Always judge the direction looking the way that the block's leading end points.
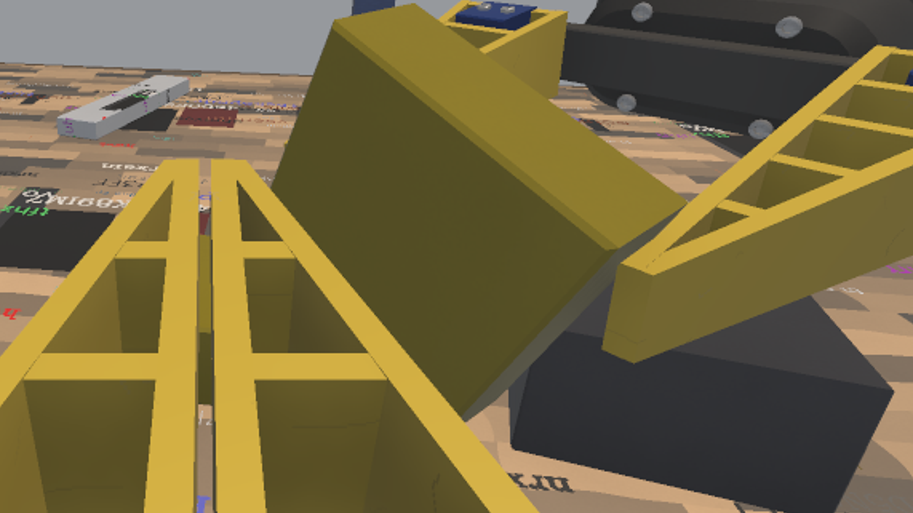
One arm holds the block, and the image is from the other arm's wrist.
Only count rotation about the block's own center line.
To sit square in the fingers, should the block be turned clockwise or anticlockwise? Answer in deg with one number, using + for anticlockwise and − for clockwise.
-24

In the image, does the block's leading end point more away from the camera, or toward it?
Toward

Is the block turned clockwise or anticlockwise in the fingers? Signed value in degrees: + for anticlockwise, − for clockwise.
24
